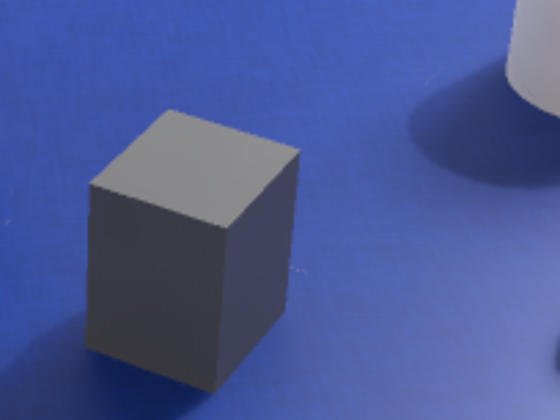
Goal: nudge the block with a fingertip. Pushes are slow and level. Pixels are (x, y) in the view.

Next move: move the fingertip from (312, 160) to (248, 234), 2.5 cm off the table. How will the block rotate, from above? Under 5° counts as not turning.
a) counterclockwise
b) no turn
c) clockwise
c
